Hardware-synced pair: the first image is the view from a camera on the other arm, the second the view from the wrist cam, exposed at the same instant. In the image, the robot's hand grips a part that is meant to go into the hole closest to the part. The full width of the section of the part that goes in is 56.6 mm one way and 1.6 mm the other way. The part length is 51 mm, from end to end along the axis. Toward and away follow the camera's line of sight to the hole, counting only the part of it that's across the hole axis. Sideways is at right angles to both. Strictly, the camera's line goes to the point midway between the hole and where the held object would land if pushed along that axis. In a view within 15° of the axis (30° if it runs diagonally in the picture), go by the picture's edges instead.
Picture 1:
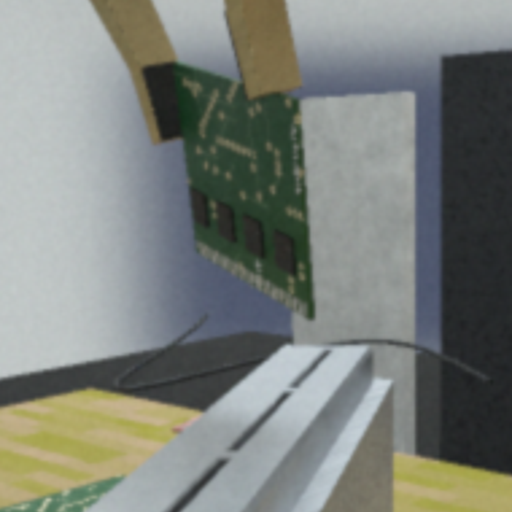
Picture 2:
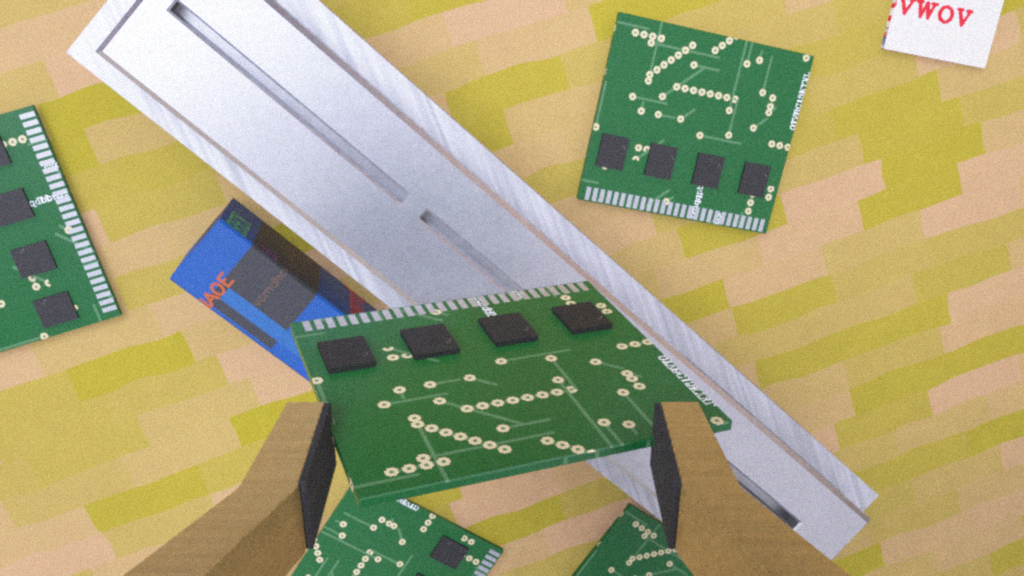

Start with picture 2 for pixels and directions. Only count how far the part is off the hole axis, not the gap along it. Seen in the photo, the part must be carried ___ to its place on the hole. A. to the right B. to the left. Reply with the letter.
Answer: A
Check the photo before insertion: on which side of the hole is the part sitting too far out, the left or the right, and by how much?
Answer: The left, 14.2 mm
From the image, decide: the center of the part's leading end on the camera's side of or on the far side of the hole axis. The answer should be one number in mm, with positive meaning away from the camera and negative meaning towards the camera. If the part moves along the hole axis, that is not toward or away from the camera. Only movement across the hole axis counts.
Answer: -15.7
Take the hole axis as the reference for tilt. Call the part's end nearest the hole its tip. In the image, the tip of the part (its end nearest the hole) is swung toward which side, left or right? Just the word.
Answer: left
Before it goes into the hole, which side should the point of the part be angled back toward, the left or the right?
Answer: It should be angled back toward the right.
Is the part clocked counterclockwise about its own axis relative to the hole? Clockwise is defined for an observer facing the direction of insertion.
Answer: Yes
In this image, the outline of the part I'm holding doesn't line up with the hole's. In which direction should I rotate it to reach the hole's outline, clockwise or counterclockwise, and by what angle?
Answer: Clockwise, 43°.
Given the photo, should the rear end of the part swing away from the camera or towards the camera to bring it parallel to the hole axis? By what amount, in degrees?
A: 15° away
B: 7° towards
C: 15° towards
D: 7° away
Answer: C
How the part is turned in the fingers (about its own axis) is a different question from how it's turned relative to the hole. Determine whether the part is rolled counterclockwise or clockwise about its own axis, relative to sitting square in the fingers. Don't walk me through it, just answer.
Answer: Clockwise
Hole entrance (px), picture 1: [263, 417]
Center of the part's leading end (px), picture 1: [251, 283]
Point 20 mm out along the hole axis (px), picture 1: [260, 333]
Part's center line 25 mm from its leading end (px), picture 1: [241, 186]
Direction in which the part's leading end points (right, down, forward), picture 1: [0.07, 0.89, 0.45]
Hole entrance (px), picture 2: [524, 299]
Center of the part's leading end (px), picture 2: [446, 304]
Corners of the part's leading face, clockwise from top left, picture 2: [294, 321], [583, 280], [582, 288], [295, 329]
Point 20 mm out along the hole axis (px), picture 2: [542, 326]
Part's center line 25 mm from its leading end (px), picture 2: [494, 371]
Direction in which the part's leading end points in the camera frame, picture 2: [-0.37, -0.42, 0.83]
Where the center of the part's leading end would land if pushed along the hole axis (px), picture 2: [433, 265]
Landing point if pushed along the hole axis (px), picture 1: [254, 398]
